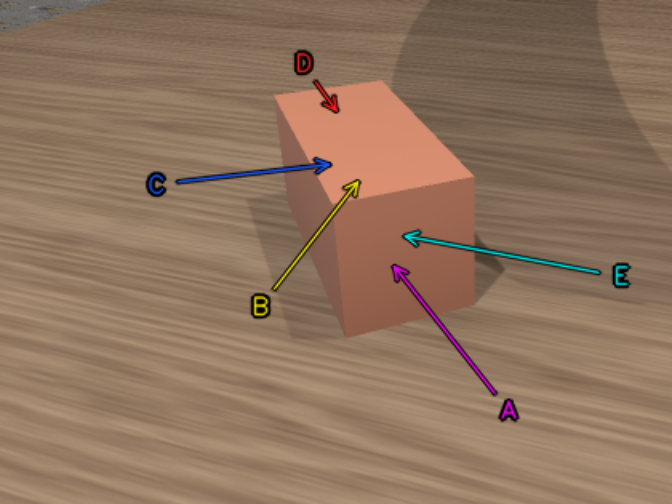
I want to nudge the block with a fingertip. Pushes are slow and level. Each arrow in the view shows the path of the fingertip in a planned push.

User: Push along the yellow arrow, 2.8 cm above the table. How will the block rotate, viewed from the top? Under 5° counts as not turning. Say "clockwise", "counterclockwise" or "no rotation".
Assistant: counterclockwise
